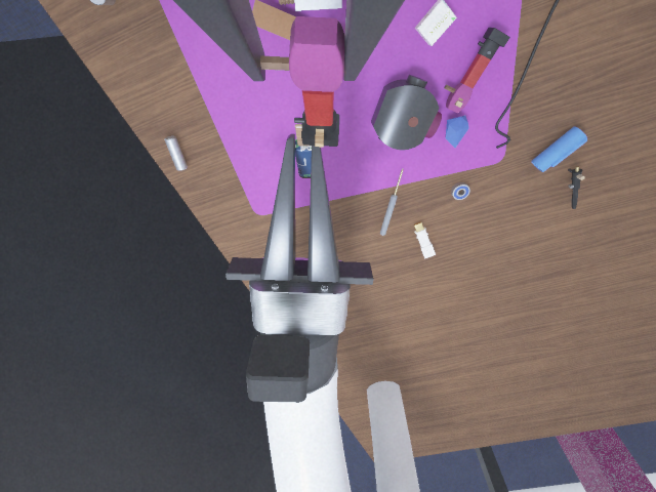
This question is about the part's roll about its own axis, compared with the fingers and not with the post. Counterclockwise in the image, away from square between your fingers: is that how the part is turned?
No
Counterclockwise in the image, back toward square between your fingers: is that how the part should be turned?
Yes
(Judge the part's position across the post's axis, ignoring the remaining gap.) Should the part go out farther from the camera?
Yes
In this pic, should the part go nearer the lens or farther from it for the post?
Farther
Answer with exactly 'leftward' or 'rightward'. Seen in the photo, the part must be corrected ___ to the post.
leftward
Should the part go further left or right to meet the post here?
left
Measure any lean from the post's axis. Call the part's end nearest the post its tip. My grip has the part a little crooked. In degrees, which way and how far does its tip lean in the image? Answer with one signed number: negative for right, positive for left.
-2°
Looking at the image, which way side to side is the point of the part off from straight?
Right
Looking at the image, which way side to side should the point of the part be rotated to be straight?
Left
